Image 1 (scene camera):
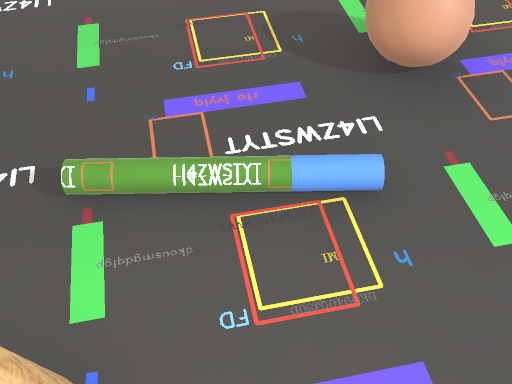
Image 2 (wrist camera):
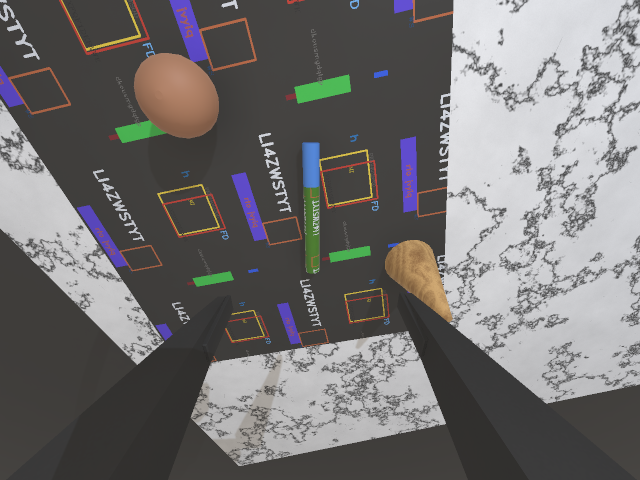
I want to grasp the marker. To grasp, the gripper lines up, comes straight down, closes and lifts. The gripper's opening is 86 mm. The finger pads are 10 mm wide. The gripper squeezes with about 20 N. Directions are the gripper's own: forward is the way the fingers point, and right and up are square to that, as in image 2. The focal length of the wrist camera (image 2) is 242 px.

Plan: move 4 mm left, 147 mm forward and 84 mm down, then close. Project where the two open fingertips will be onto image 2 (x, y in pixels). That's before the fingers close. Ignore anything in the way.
(276, 275) and (347, 274)

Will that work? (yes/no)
no

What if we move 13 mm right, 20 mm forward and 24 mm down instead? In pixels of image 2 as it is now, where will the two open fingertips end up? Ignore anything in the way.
(269, 310) and (403, 308)

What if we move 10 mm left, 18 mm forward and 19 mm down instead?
(230, 306) and (369, 303)

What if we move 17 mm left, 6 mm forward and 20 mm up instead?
(195, 263) and (366, 260)

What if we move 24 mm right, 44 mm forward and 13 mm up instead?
(285, 241) and (415, 239)

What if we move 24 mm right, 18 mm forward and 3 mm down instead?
(282, 285) and (426, 282)

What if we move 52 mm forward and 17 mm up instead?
(251, 231) and (377, 230)

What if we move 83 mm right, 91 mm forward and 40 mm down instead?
(358, 268) and (449, 267)
